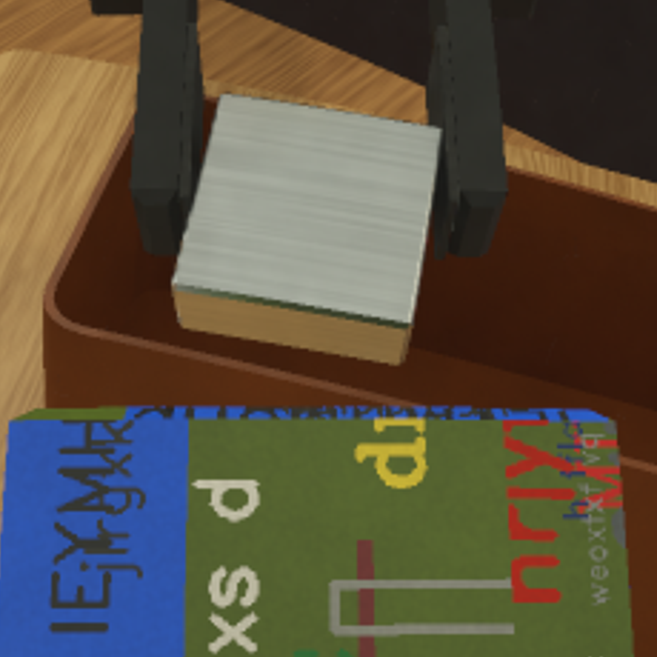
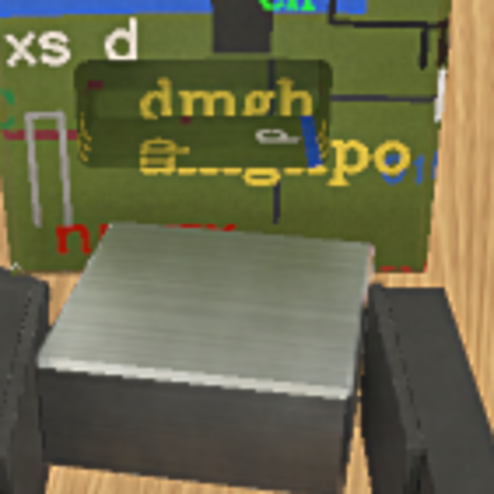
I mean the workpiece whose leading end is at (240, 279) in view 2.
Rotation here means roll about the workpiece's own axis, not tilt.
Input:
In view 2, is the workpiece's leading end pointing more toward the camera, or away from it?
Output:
away
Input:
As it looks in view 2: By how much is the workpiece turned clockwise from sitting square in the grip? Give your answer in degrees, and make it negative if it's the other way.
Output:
0
